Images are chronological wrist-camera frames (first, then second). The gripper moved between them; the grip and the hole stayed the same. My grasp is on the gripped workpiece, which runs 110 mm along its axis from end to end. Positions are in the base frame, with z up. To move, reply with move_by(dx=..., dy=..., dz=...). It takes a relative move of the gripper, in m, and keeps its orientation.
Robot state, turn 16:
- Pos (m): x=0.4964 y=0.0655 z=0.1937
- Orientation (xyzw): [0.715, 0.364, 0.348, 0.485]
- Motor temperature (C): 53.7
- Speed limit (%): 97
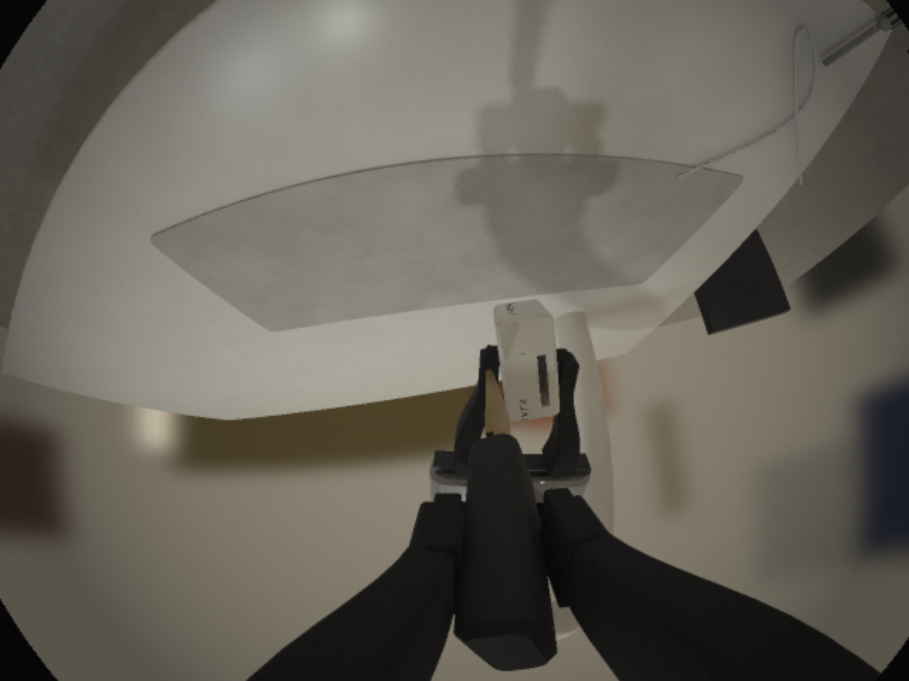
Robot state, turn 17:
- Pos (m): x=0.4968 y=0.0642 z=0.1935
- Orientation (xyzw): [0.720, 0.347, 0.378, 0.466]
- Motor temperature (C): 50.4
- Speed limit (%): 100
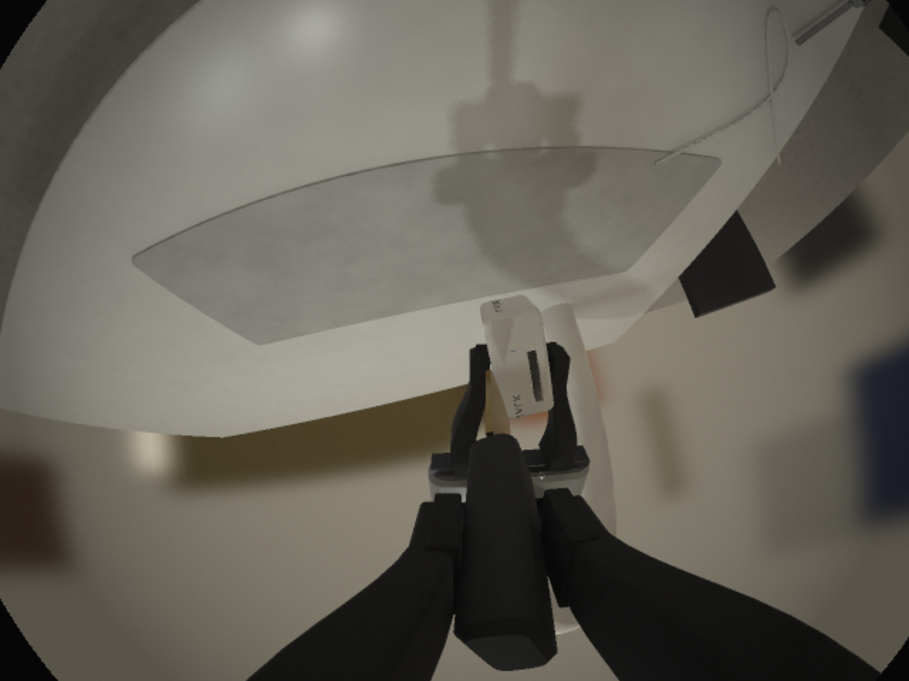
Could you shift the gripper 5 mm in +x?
move_by(dx=0.0050, dy=0.0000, dz=0.0000)
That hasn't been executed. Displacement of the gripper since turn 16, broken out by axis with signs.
x=0.0004 y=-0.0013 z=-0.0002
